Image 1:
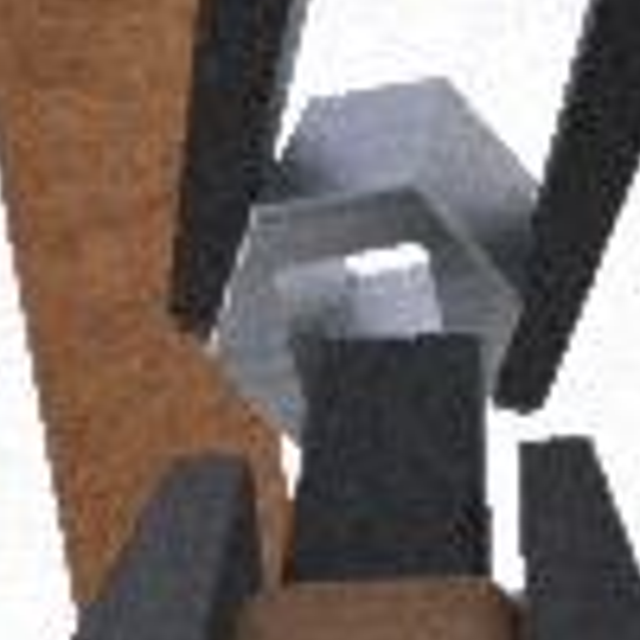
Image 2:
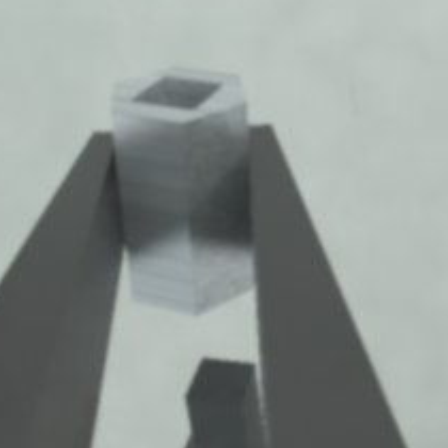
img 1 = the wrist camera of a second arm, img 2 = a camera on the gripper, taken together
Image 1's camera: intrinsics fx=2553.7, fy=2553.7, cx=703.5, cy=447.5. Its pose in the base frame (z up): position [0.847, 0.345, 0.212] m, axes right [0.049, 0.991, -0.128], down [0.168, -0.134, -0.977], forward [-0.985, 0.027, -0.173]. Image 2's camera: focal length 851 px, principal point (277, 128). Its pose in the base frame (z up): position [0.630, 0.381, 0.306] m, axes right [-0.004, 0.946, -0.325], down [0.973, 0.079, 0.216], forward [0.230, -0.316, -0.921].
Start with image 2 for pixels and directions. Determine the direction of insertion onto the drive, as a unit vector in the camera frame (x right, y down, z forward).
[0.08, 0.88, 0.46]

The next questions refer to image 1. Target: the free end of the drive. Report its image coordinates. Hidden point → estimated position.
(404, 411)

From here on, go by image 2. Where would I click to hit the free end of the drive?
(220, 380)

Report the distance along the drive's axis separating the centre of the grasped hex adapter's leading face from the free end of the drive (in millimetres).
18.7 mm

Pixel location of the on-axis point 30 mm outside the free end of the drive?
(197, 225)

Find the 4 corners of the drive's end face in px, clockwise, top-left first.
(201, 356), (256, 362), (241, 406), (183, 398)

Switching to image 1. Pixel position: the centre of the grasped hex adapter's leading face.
(364, 329)

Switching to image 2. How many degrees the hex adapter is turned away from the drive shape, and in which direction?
8° clockwise

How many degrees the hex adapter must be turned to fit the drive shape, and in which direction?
8° counterclockwise

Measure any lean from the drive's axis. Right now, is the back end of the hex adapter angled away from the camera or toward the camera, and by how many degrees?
Away from the camera, 2 degrees

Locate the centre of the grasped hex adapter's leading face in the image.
(191, 276)

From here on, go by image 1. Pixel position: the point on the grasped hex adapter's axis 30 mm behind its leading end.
(401, 203)

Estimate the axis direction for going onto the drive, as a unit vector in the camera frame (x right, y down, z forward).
[0.08, 0.42, -0.91]

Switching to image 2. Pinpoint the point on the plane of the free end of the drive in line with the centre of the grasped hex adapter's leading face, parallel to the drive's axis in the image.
(206, 368)

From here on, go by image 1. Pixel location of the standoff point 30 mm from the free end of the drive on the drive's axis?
(415, 234)

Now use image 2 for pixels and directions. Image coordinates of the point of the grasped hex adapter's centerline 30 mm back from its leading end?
(178, 96)

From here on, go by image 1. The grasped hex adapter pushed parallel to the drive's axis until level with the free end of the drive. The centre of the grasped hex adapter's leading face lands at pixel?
(351, 450)

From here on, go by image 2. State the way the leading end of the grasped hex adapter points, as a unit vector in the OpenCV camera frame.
[0.02, 0.91, 0.42]

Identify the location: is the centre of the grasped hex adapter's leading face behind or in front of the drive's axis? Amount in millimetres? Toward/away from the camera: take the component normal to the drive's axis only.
Behind, 3.3 mm

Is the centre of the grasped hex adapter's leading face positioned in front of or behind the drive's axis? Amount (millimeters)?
Behind, 3.3 mm

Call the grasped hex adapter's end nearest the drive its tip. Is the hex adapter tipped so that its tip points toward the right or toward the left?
Its tip points toward the left.

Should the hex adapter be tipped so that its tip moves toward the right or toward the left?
Its tip should move toward the right.

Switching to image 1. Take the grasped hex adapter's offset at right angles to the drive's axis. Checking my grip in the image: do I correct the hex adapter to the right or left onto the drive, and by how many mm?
Right, 2.8 mm

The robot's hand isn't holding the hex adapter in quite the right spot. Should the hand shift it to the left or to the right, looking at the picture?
It should shift it to the right.

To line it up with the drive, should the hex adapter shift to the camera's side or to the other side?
the camera's side
